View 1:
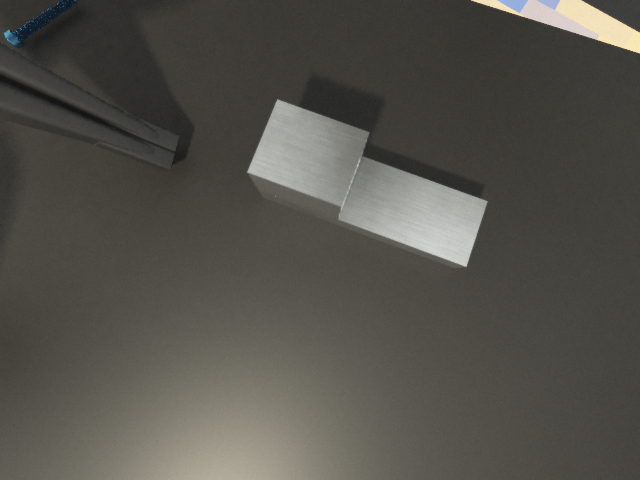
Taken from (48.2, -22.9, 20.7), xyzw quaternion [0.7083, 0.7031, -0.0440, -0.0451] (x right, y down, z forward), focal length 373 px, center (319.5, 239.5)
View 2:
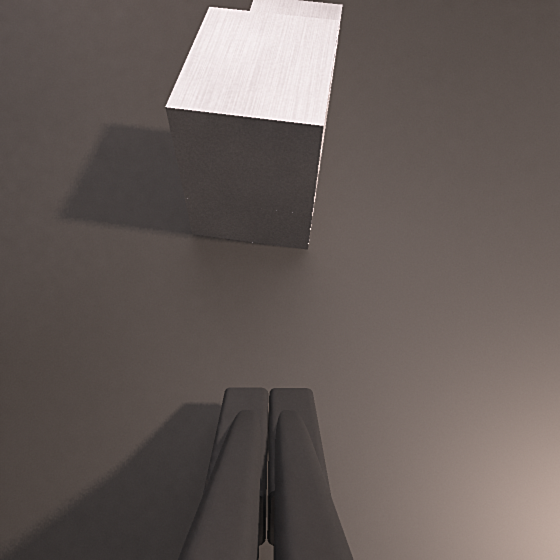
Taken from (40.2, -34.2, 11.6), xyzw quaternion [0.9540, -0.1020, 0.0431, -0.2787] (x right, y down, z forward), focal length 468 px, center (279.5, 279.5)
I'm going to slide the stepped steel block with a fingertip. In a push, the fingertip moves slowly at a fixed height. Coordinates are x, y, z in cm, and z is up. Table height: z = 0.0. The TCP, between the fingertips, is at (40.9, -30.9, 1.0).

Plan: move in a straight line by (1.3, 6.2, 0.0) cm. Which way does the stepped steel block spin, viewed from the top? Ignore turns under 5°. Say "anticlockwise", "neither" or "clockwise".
neither

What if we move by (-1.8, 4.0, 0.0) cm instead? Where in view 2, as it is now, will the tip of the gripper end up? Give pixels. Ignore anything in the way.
(172, 277)
